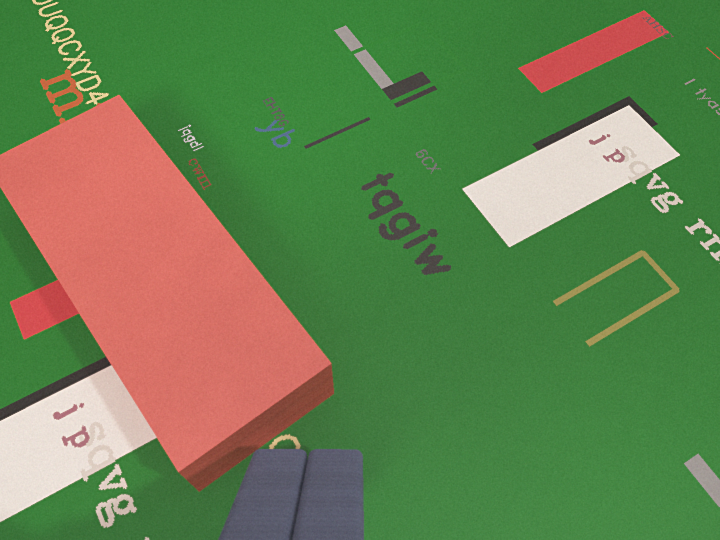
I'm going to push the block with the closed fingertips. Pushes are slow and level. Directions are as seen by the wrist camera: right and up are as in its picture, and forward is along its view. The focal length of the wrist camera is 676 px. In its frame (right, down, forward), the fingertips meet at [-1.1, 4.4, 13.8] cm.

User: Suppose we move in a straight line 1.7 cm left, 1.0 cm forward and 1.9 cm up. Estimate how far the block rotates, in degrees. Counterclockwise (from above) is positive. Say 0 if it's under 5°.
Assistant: 0
